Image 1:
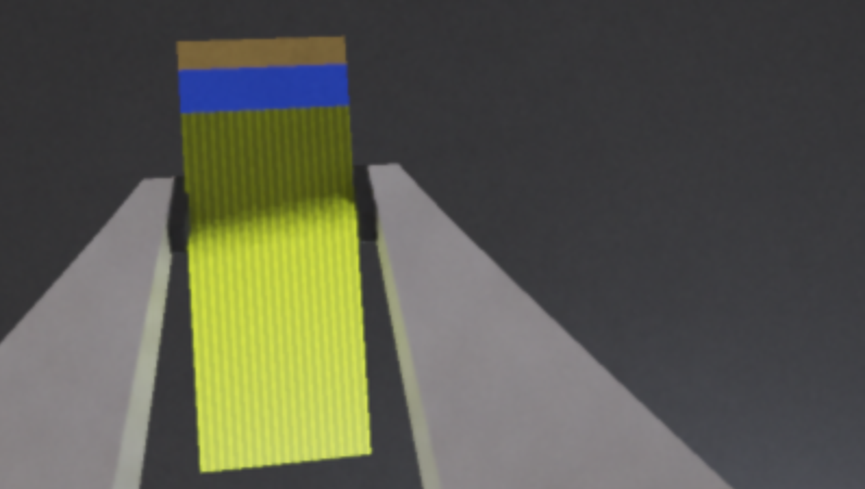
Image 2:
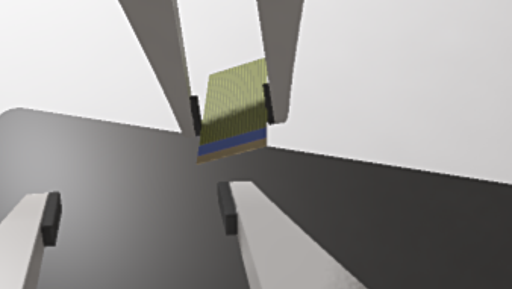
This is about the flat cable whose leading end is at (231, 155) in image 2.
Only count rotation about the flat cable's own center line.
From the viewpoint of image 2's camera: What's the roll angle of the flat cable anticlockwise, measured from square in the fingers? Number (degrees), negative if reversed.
8
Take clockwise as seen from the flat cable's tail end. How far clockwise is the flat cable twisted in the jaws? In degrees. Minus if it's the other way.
8
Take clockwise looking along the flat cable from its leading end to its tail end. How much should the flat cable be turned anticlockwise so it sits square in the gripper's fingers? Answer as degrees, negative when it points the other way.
-8
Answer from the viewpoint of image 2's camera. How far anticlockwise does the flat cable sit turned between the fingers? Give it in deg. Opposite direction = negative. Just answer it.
8
